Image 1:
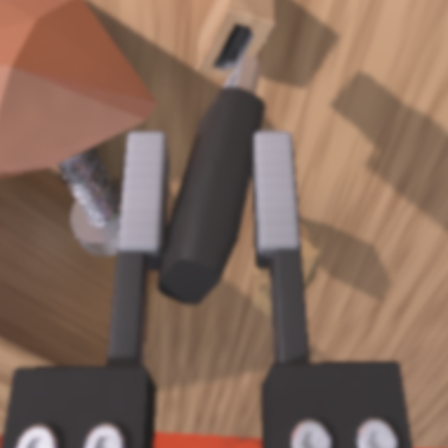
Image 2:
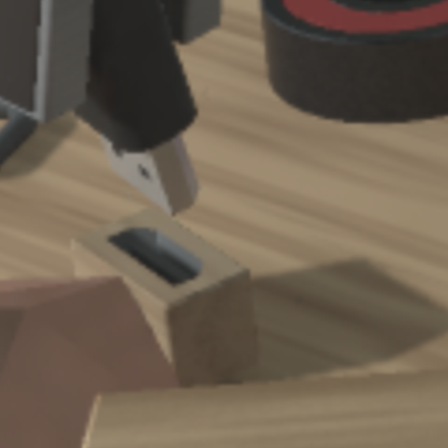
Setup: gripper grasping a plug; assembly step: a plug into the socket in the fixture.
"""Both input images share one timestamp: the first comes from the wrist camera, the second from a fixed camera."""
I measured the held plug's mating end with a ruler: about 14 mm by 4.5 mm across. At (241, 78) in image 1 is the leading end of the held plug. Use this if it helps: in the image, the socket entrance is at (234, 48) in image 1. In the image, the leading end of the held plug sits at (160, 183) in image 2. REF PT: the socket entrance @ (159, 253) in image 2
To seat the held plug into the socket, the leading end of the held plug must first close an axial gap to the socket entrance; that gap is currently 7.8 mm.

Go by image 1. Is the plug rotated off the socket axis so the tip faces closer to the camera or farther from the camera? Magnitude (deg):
4° farther

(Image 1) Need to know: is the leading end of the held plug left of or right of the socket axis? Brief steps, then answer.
Tip at (241, 78), socket at (234, 48)
Gap along the axis ≈ 7.8 mm
Pushed straight in, it lands at (241, 48)
Its miss has a component of 7.4 px right
Scale that way ≈ 4.82 px/mm
Offset = 7.4 / 4.82 = 1.5 mm
So: Right

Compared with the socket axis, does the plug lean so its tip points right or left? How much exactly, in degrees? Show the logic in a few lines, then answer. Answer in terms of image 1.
Tip at (241, 78)
30 mm back along its center line: (205, 214)
If it were straight, that would be at (238, 225)
The difference has a component of 32.8 px left
At about 6.19 px/mm, that's 32.8 / 6.19 = 5.3 mm
Its back end leans asin(5.3 / 30) = 10° that way, so its tip points right
So: 10° right

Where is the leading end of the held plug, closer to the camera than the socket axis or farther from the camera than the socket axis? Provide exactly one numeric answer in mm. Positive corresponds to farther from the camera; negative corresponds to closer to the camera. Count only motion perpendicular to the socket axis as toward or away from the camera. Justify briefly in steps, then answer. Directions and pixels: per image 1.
Image 1: tip at (241, 78), socket at (234, 48)
Image 2: tip at (160, 183), socket at (159, 253)
Let g be the gap along the axis, d the offset away from image 1's camera, and s the offset to the right in image 1
s ≈ 1.5 mm
In image 1 it looks 5.8 mm out along the axis: 0.75 g + 0.66 d = 5.8
In image 2 it looks 7.3 mm out along the axis: 0.87 g - 0.33 d + 0.35 s = 7.3
Solving: g = 7.8 mm, d = 0.0 mm
So: 0.0

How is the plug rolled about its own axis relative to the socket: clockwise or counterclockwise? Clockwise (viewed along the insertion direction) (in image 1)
Clockwise

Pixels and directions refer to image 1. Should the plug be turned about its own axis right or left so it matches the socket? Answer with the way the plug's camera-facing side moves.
Left
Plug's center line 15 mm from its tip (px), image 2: (120, 69)
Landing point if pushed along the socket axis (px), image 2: (168, 247)

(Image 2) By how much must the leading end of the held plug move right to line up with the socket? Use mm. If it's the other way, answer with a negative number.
-1.1

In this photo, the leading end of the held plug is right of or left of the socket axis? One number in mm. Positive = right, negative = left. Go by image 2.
1.1
